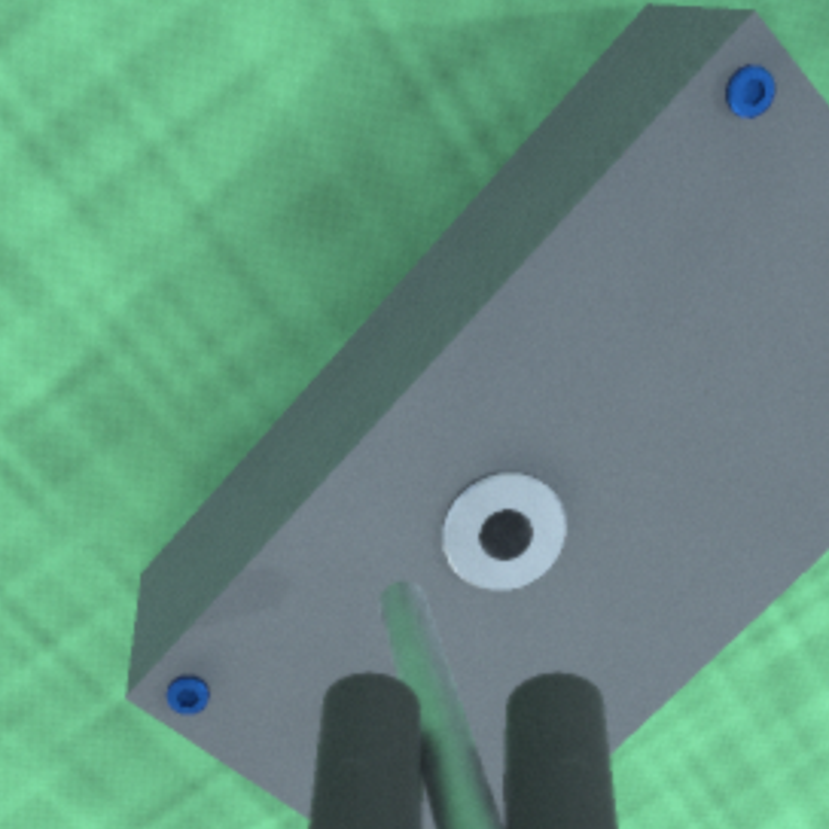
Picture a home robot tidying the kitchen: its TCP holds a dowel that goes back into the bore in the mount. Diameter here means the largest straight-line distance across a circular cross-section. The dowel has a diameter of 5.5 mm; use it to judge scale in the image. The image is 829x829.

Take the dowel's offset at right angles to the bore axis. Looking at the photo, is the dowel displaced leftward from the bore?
Yes

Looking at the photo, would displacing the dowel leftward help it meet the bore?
No
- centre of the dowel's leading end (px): [402, 603]
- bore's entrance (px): [506, 535]
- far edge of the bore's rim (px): [514, 558]
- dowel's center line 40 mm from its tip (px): [460, 799]
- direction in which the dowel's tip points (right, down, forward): [-0.17, -0.47, 0.87]
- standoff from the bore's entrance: 11.8 mm
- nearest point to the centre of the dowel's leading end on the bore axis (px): [526, 574]
